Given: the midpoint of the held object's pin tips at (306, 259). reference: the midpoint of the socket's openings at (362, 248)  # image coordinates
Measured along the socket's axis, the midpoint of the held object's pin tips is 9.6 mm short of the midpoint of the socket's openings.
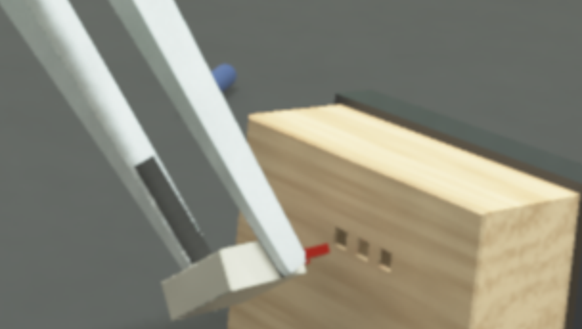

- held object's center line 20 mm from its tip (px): (239, 275)
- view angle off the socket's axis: 50 deg
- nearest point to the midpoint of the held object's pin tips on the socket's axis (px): (331, 254)
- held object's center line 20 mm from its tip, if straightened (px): (238, 272)
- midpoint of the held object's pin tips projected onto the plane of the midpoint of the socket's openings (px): (337, 253)
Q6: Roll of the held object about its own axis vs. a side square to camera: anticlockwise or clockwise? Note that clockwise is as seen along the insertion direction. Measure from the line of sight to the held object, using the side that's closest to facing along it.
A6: anticlockwise
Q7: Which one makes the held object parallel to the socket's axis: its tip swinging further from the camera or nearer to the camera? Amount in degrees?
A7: 1 deg nearer
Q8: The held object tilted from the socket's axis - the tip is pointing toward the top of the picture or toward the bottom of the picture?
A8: up
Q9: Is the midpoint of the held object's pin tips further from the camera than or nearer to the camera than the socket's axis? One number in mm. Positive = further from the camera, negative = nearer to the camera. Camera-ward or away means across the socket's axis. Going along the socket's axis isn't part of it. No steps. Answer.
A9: 9.4
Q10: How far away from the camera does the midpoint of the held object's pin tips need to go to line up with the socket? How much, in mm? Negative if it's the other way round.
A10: -9.4
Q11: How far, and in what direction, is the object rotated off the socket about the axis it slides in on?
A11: 35 degrees counterclockwise
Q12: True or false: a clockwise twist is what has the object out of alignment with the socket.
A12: False
